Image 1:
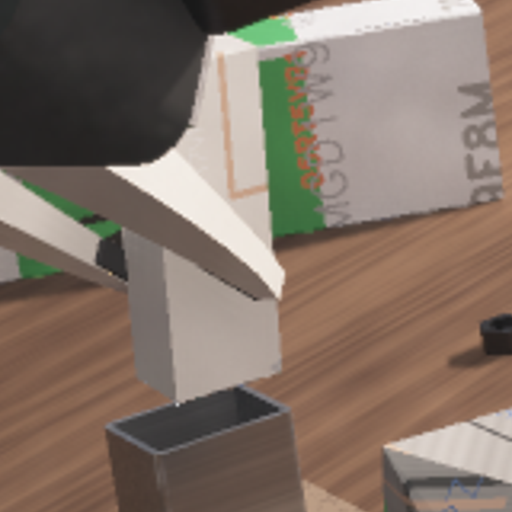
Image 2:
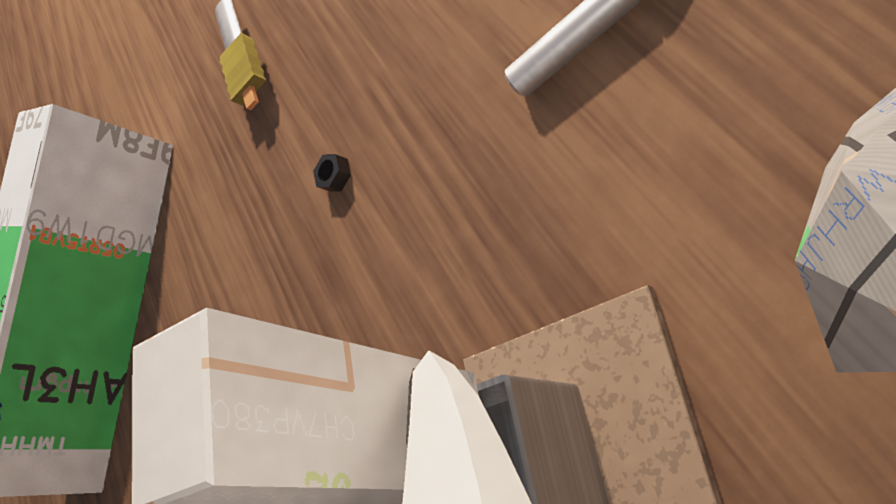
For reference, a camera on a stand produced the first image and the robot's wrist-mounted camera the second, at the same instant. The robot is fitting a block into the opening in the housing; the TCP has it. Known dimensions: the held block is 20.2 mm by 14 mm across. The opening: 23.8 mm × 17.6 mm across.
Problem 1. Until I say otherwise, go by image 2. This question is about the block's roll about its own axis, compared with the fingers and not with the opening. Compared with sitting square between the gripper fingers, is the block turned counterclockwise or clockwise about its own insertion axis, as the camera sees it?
Clockwise
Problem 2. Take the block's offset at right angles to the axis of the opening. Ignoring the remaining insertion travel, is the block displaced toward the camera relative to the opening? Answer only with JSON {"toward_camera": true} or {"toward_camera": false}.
{"toward_camera": false}
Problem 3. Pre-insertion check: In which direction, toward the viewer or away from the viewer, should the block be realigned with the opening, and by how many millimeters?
Toward the viewer, 0.8 mm
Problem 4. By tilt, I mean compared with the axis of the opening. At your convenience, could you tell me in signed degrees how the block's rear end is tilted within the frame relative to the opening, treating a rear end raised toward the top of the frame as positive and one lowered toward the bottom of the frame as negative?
+3°
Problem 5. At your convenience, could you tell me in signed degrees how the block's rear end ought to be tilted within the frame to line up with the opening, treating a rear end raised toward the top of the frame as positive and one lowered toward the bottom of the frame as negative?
-3°
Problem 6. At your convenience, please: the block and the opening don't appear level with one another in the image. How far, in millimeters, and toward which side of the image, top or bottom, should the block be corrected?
Toward the bottom, 3.3 mm
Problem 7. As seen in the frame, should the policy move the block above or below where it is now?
Below
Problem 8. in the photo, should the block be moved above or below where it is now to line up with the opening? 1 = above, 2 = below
2
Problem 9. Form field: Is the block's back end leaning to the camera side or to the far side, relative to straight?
The back end leans 3° to the camera side.
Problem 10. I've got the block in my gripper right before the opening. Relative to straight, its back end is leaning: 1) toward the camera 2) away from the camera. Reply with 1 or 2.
1
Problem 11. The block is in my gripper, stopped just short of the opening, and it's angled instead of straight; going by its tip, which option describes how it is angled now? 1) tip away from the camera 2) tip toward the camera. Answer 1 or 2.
1
